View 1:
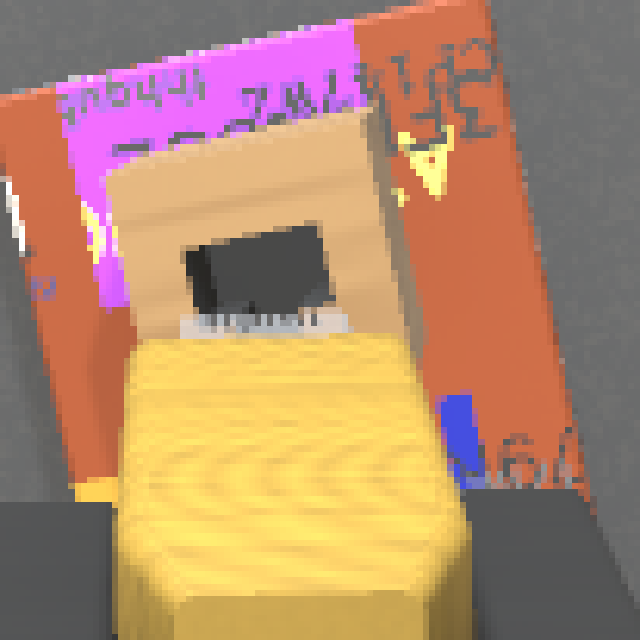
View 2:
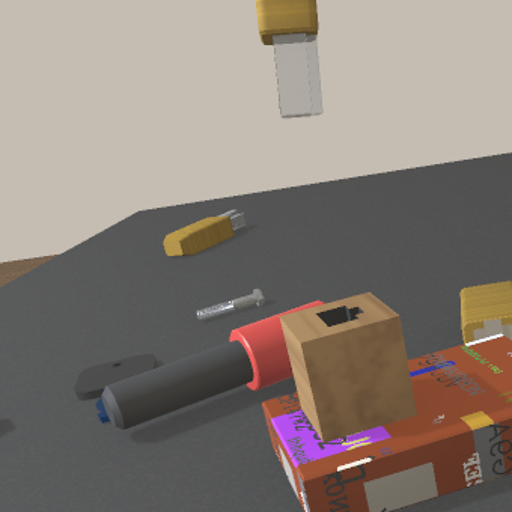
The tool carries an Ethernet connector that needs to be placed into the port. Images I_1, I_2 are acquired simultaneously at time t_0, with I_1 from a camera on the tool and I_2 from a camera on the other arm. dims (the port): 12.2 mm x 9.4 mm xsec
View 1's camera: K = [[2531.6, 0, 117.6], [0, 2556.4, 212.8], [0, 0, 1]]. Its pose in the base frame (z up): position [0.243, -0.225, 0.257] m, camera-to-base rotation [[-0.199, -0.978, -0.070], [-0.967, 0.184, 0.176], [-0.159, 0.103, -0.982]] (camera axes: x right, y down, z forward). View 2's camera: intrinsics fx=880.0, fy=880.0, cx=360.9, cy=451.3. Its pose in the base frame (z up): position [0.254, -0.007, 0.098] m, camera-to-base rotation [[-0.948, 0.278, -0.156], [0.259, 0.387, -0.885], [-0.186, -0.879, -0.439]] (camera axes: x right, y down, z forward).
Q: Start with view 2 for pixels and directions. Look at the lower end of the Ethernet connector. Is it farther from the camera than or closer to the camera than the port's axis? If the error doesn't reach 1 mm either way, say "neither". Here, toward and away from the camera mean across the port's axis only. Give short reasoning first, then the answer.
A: Leading end at (296, 116), port at (337, 315)
Gap along the axis ≈ 42.9 mm
Pushed straight in, it lands at (337, 309)
Its miss has a component of 6.3 px farther from the camera
Scale that way ≈ 1.29 px/mm
Offset = 6.3 / 1.29 = 4.9 mm
So: farther
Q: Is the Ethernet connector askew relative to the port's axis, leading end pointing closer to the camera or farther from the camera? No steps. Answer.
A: closer
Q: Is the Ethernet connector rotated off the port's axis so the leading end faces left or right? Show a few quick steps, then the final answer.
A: Leading end at (296, 116)
20 mm back along its center line: (286, 11)
If it were straight, that would be at (274, 11)
The difference has a component of 11.7 px right
At about 4.95 px/mm, that's 11.7 / 4.95 = 2.4 mm
Its back end leans asin(2.4 / 20) = 7° that way, so its leading end points left
So: left
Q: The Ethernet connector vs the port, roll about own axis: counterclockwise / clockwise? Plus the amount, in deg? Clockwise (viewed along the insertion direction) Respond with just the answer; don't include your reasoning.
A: 11° clockwise
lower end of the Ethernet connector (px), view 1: (263, 358)
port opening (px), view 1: (258, 276)
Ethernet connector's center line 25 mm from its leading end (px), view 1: (276, 472)
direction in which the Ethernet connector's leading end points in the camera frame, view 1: [0.02, -0.22, 0.98]
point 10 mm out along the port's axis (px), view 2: (328, 273)
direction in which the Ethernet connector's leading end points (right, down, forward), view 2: [0.08, 0.95, 0.31]
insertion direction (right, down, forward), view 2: [0.19, 0.88, 0.44]
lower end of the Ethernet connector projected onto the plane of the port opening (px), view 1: (314, 279)
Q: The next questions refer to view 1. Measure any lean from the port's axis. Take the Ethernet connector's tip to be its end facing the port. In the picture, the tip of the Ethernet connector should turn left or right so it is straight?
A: right
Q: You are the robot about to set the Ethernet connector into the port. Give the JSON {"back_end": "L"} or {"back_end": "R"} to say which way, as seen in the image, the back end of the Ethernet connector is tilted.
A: {"back_end": "R"}
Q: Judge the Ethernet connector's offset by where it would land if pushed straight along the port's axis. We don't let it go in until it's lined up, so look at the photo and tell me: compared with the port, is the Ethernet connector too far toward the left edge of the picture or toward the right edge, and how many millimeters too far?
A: Toward the right edge, 4.9 mm
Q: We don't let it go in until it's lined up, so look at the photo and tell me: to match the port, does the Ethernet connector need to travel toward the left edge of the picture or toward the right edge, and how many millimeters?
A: Toward the left edge, 4.9 mm
